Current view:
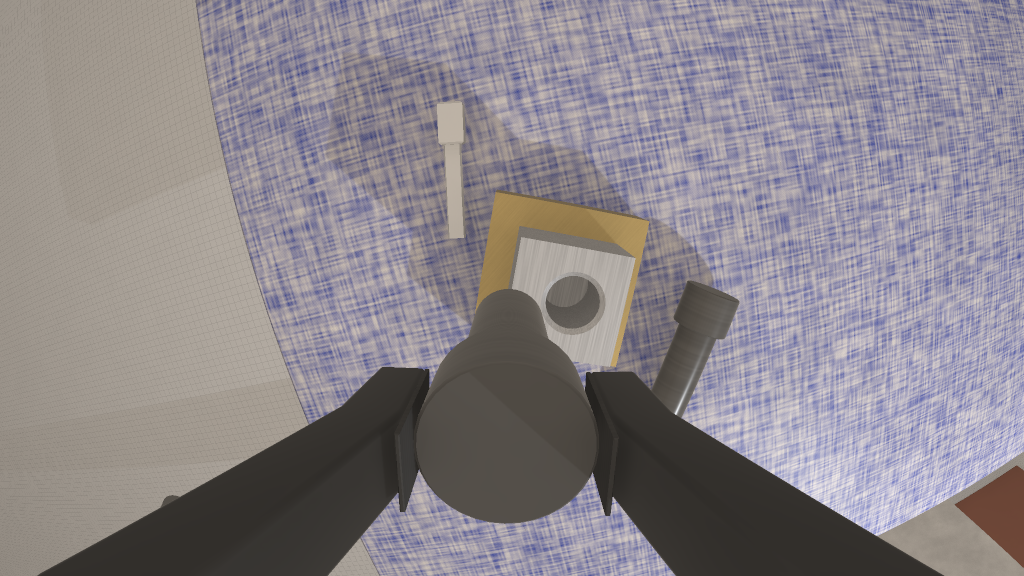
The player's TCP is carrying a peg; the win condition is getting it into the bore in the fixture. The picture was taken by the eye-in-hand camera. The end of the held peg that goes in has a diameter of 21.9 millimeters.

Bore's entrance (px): (573, 303)
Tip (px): (508, 323)
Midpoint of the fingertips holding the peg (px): (507, 403)
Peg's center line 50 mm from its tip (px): (507, 376)
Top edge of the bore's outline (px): (574, 277)
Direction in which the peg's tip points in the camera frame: [-0.01, -0.17, 0.99]
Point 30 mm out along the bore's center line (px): (583, 326)
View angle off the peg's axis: 14 degrees
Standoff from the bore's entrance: 43.0 mm
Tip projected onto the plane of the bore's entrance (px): (508, 290)

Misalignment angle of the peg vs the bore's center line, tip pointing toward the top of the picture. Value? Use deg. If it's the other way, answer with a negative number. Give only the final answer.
-3

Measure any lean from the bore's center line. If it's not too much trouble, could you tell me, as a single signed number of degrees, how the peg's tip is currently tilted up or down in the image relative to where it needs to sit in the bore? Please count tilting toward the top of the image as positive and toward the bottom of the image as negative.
-3°

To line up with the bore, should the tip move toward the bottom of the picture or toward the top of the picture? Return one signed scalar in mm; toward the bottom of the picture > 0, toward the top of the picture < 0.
5.5

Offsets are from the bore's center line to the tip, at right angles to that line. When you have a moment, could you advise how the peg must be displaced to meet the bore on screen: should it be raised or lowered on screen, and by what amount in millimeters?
Lowered, 5.5 mm
